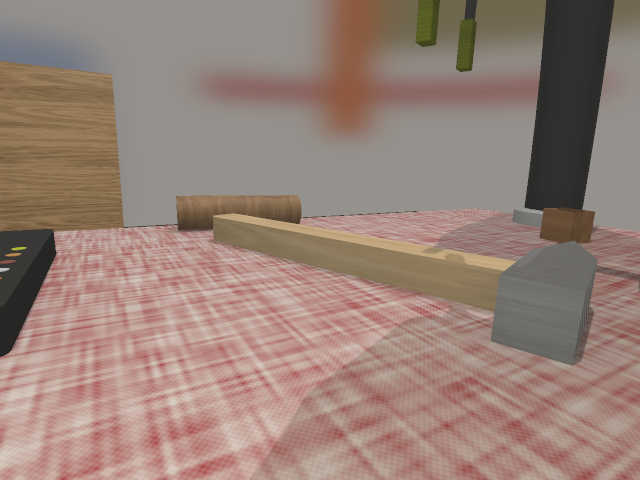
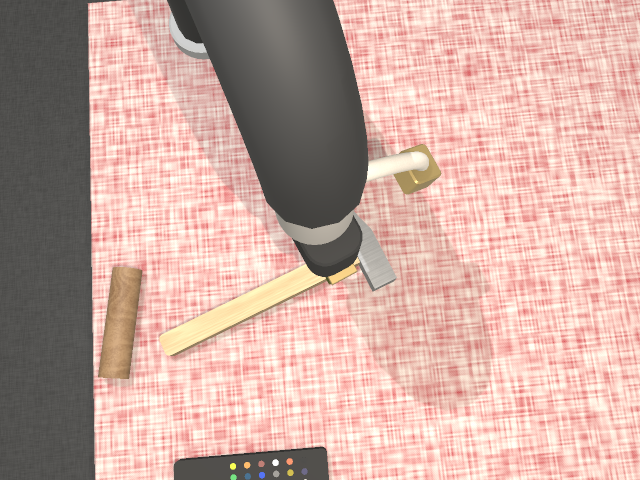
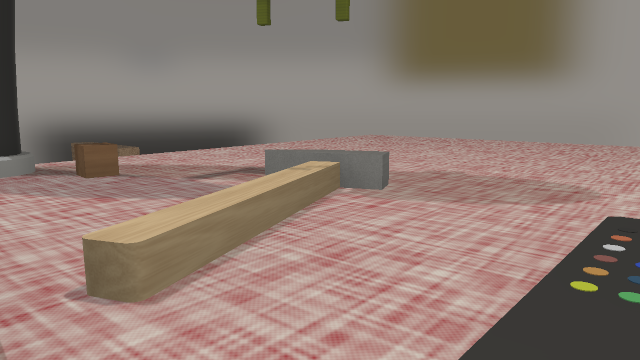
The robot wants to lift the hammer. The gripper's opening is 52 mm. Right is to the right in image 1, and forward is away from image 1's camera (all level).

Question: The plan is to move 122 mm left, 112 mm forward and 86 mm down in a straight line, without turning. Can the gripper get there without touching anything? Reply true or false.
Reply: true
